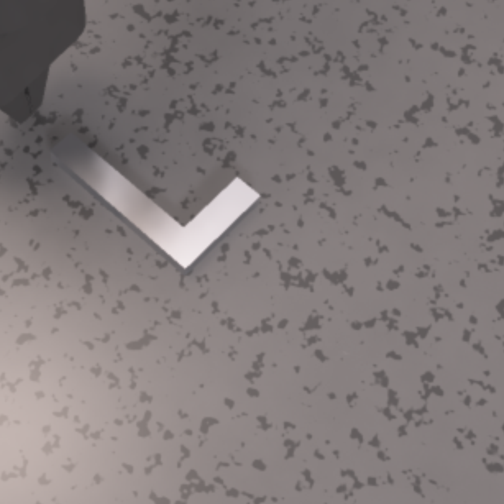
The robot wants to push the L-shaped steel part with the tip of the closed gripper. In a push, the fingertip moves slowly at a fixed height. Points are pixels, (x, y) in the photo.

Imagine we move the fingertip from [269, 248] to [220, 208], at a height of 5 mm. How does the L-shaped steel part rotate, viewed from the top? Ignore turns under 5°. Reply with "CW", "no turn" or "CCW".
CCW
